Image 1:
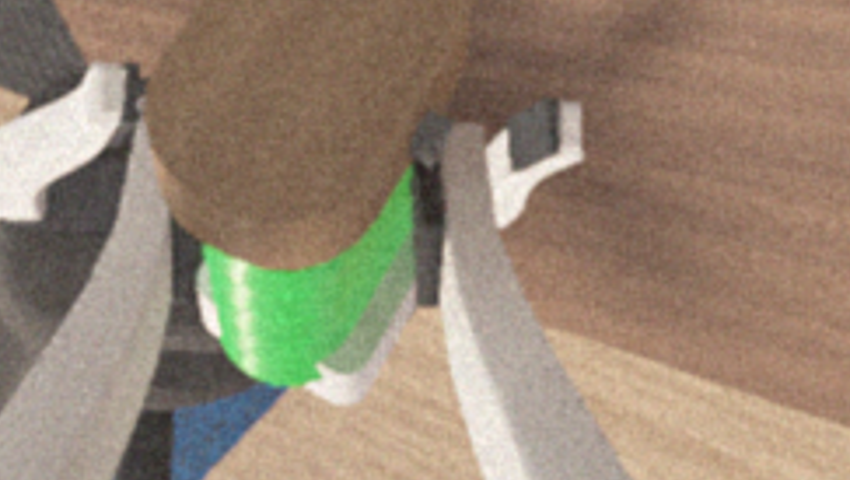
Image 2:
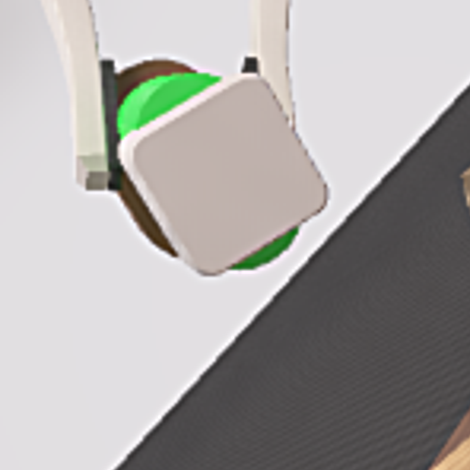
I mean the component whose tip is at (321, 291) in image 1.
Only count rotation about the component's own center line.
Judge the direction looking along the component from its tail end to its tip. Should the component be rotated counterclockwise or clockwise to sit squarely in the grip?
counterclockwise
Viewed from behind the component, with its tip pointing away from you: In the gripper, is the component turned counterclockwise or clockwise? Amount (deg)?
clockwise, 29°
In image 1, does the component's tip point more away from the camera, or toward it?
away
